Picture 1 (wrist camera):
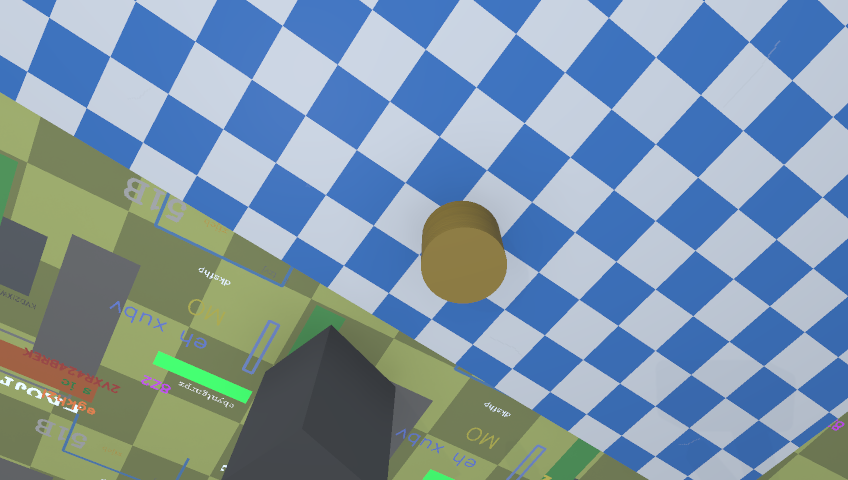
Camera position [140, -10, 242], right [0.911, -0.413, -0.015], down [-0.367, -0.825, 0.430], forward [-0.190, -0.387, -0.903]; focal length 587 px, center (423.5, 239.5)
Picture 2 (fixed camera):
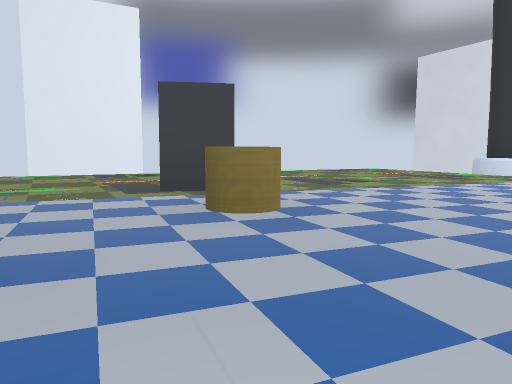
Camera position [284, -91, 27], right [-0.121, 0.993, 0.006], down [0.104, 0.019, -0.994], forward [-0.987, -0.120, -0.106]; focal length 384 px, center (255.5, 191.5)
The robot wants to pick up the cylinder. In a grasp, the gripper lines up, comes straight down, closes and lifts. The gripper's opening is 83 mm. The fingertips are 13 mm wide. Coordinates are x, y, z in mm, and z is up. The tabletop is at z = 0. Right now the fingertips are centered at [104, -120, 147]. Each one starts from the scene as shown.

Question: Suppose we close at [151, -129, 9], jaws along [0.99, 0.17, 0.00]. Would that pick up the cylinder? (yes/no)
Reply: no

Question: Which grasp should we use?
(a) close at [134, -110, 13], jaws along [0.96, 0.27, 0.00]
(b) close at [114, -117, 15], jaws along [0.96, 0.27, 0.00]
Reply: (b)

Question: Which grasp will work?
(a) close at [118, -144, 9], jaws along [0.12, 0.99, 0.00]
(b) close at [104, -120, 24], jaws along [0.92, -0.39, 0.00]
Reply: (b)

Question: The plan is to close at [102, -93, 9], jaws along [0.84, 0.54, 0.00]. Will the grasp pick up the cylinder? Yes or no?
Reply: No

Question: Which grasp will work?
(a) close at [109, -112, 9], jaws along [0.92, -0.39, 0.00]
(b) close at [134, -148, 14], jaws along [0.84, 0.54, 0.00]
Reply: (a)

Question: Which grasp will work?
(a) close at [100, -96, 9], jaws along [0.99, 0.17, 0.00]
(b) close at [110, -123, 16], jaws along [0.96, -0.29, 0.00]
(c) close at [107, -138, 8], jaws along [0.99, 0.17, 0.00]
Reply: (b)
